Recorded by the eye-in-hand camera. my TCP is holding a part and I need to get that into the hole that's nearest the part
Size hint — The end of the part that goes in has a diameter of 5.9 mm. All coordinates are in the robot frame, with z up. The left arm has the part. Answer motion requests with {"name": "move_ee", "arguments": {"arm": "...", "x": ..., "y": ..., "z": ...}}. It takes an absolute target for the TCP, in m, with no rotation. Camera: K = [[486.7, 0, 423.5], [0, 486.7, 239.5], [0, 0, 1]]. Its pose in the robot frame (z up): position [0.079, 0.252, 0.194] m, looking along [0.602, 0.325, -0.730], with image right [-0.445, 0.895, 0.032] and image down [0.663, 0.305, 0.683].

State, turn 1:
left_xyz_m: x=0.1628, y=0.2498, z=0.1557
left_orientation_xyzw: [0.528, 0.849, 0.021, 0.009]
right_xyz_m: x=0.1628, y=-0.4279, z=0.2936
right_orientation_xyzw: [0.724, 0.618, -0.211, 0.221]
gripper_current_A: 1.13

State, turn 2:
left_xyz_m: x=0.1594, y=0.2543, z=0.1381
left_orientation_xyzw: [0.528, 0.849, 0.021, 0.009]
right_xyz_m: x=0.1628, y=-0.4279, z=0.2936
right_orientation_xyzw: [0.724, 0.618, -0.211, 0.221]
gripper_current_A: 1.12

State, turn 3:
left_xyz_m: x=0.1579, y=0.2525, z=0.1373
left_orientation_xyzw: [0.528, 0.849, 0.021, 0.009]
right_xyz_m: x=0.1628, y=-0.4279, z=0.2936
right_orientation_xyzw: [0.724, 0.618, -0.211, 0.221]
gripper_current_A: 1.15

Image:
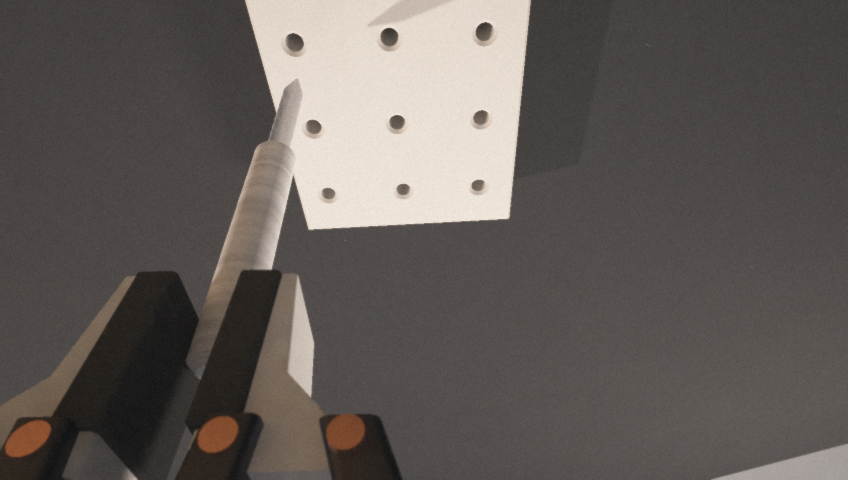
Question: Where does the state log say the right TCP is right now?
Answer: x=0.1628, y=-0.4279, z=0.2936

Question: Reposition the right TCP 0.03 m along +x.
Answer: {"name": "move_ee", "arguments": {"arm": "right", "x": 0.1928, "y": -0.4279, "z": 0.2936}}

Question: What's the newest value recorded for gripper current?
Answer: 1.15 A
